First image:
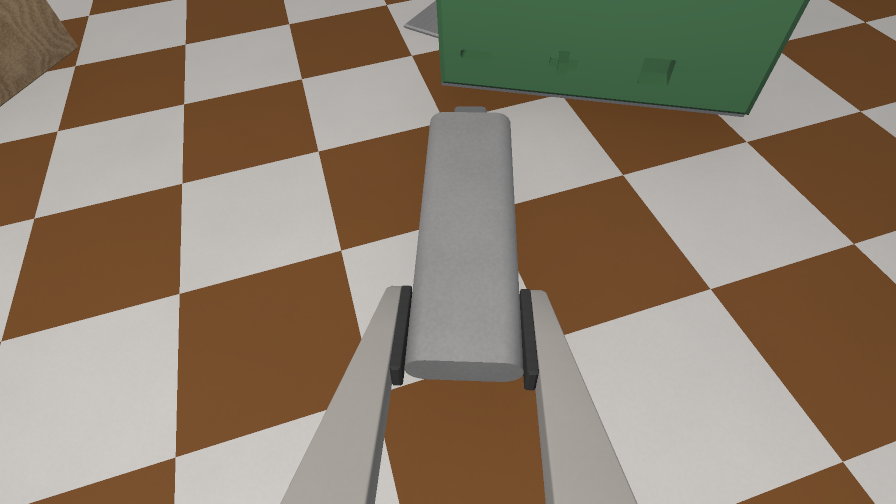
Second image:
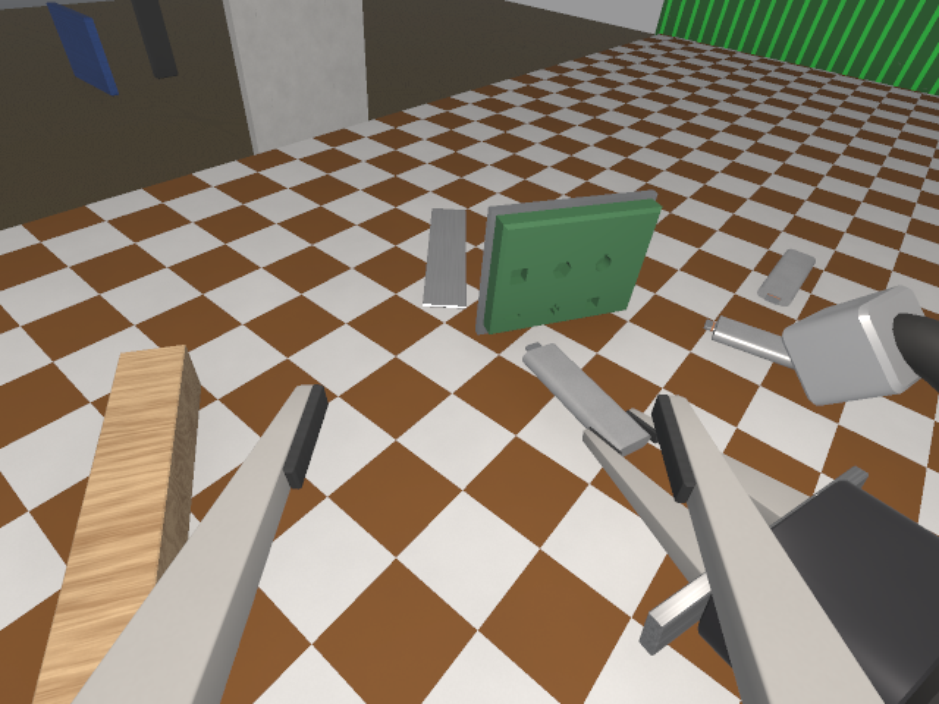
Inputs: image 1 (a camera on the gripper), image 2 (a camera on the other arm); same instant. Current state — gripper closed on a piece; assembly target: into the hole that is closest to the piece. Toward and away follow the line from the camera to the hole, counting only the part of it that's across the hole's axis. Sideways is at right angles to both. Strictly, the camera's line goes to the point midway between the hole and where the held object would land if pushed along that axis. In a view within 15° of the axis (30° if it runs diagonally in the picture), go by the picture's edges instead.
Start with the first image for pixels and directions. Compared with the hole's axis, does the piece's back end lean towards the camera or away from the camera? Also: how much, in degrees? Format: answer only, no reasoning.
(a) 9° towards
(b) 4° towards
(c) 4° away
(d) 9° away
b
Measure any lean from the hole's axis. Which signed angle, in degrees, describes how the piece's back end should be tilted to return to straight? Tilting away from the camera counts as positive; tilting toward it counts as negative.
+4°
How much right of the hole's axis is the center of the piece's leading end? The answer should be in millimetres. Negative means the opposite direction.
3.9
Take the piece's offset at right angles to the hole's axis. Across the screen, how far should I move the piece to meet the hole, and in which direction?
3.9 mm to the left
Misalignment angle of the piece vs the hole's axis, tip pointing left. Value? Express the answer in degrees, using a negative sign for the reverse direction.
11
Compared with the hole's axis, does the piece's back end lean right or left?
right
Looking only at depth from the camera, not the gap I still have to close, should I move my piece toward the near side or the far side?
Toward the near side.
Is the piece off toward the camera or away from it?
away
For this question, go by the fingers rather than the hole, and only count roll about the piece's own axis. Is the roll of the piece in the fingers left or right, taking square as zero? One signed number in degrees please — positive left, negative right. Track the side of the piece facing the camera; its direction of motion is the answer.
0
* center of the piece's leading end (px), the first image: (470, 110)
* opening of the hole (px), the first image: (475, 55)
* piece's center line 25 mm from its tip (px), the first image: (468, 171)
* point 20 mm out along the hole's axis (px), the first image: (461, 94)
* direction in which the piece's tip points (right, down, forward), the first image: [0.04, -0.79, 0.61]
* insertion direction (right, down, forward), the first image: [0.24, -0.78, 0.58]
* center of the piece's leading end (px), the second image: (531, 345)
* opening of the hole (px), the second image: (512, 317)
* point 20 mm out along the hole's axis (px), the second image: (526, 339)
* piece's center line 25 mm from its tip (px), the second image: (559, 374)
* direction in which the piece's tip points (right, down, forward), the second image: [-0.51, -0.60, 0.61]
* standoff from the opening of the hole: 21.5 mm
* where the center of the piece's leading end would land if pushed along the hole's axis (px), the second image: (515, 321)
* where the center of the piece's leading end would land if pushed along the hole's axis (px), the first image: (485, 67)
